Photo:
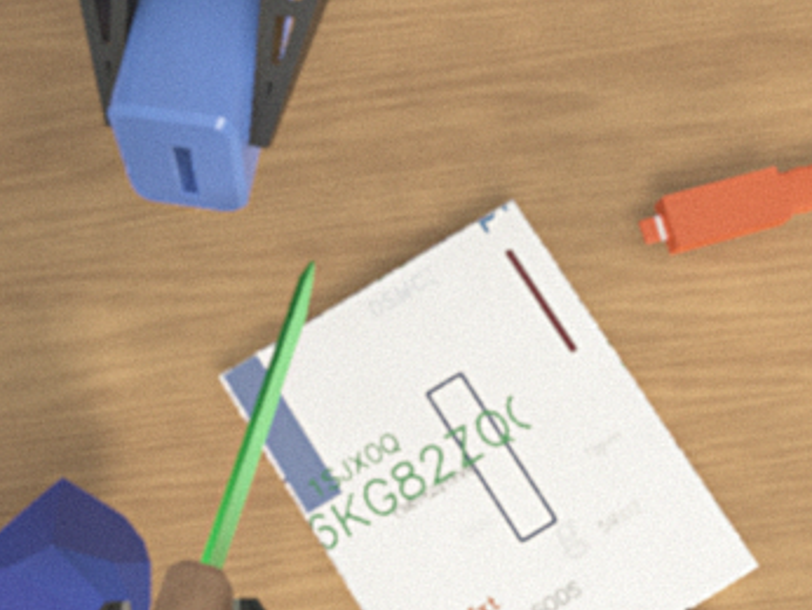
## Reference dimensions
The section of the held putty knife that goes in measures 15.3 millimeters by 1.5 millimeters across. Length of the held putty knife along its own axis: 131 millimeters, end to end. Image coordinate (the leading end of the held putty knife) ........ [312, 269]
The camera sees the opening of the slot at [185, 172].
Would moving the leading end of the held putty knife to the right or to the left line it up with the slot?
Left

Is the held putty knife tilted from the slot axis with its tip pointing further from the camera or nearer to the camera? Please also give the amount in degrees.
Further, 10 degrees

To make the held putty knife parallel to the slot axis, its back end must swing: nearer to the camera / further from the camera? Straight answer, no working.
Further

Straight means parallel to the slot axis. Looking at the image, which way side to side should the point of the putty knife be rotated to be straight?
Left

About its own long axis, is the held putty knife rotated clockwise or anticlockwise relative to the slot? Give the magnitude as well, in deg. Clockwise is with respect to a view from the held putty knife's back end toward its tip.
Clockwise, 1 degree

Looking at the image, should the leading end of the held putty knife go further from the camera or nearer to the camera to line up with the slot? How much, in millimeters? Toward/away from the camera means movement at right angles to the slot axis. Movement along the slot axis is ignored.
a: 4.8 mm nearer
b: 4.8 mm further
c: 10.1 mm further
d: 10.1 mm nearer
b

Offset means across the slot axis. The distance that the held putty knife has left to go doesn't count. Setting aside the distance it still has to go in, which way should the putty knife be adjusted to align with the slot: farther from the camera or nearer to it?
Farther
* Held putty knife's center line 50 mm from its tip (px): [236, 491]
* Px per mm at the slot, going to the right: 5.0
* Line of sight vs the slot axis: 60 degrees
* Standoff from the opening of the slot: 16.6 mm
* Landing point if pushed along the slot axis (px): [328, 194]
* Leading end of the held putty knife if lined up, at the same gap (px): [166, 245]
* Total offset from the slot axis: 29.2 mm
